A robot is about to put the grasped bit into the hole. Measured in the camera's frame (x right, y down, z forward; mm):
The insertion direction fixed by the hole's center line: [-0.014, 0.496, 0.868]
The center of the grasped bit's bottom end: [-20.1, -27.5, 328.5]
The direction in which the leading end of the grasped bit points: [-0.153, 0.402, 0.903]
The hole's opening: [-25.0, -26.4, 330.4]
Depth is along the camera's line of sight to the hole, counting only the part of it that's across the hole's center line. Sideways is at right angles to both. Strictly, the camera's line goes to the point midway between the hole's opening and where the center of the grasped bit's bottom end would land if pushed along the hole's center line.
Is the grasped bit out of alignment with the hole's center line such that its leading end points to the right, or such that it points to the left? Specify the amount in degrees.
7° left
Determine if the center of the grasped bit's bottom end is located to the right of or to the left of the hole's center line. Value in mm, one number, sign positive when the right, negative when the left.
4.8
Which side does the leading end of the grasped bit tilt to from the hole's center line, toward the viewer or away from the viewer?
Away
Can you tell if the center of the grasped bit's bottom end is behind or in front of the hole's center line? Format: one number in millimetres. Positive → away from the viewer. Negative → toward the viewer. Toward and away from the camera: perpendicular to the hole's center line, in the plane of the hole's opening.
-0.5
